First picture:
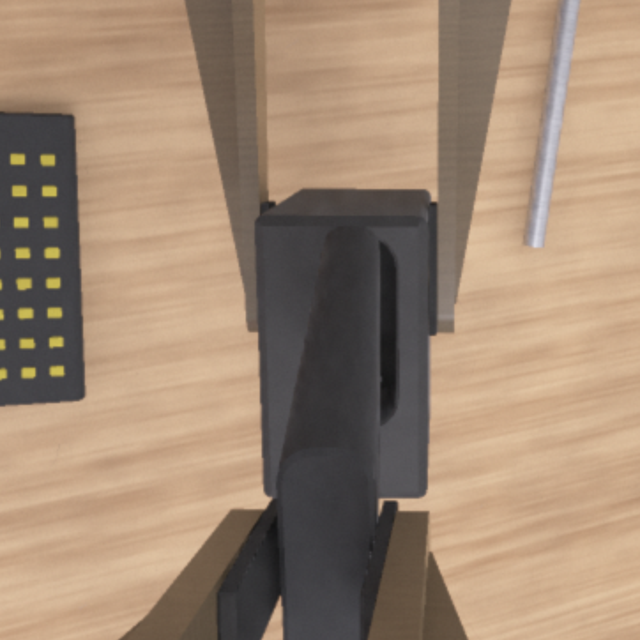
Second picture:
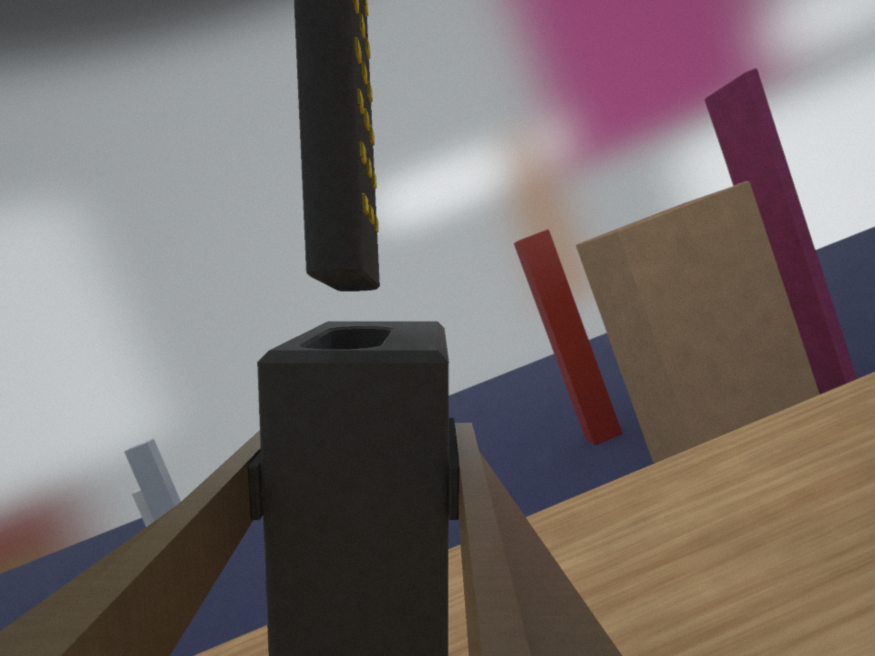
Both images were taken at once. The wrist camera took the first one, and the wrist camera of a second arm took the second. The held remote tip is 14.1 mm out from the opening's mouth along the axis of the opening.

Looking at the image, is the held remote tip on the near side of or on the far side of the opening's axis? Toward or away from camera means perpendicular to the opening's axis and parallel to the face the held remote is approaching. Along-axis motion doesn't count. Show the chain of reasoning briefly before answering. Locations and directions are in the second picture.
The second picture: leading end at (347, 283), opening at (352, 335)
The first picture: leading end at (352, 313), opening at (359, 333)
Let g be the gap along the axis, d the offset away from the second picture's camera, and s the offset to the right in the second picture
s ≈ -0.9 mm
In the second picture it looks 13.1 mm out along the axis: 0.99 g + 0.12 d = 13.1
In the first picture it looks -3.9 mm out along the axis: 0.23 g + 0.86 d + 0.46 s = -3.9
Solving: g = 14.2 mm, d = -7.8 mm
Final answer: Near side
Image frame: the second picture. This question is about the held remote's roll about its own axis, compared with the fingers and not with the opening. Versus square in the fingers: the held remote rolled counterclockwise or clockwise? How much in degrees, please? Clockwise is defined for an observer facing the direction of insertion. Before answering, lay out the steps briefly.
Across its leading end, its midline runs from (325, 284) to (369, 282)
Square in the fingers, that would run from (325, 284) to (369, 282)
So it's rolled about 0°
Final answer: 0 degrees
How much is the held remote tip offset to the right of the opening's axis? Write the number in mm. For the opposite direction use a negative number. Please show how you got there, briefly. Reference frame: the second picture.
Leading end at (347, 283), opening at (352, 335)
Gap along the axis ≈ 14.1 mm
Pushed straight in, it lands at (348, 339)
Its miss has a component of 3.5 px left
Scale that way ≈ 3.89 px/mm
Offset = 3.5 / 3.89 = 0.9 mm
Final answer: -0.9
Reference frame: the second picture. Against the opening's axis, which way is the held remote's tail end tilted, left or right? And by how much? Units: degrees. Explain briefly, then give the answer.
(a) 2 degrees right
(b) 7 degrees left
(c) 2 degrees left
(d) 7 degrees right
Leading end at (347, 283)
50 mm back along its center line: (338, 85)
If it were straight, that would be at (343, 74)
The difference has a component of 5.8 px left
At about 4.13 px/mm, that's 5.8 / 4.13 = 1.4 mm
Its tail end leans asin(1.4 / 50) = 2° that way, so its leading end points right
Final answer: c
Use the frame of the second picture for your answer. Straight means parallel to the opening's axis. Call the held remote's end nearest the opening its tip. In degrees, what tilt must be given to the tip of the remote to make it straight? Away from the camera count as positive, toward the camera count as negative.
+8°
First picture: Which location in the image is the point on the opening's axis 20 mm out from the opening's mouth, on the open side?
(352, 352)
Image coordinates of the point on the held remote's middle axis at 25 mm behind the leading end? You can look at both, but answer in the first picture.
(349, 352)
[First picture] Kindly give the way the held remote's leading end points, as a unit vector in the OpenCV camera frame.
[-0.07, -0.35, 0.93]
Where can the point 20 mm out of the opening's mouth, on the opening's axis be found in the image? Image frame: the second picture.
(350, 260)
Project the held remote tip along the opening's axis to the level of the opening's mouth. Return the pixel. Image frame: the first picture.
(357, 302)
